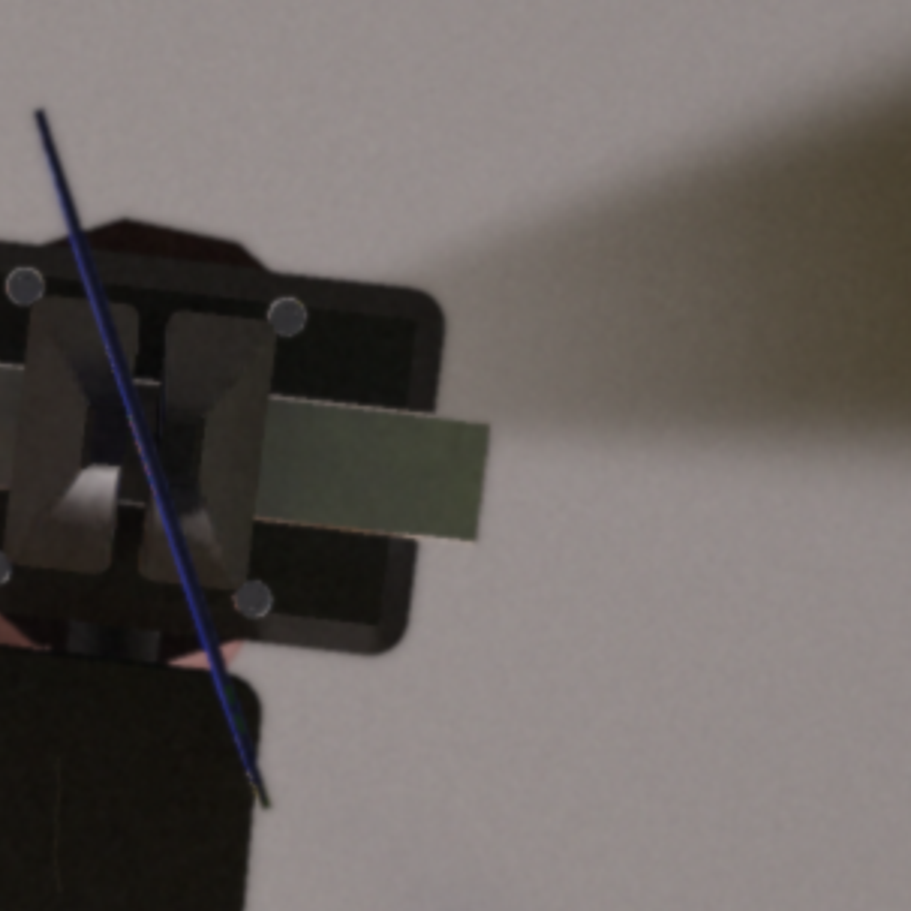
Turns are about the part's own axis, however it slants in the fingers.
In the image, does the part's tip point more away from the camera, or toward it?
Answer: Toward
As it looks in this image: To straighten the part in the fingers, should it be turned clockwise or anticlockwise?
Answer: Clockwise
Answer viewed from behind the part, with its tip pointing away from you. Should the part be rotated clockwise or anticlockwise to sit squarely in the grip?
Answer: Anticlockwise
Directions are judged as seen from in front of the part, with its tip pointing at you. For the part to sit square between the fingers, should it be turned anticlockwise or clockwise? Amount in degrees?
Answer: Clockwise, 25 deg
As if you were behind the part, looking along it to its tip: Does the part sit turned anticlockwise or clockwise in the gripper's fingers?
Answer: Clockwise
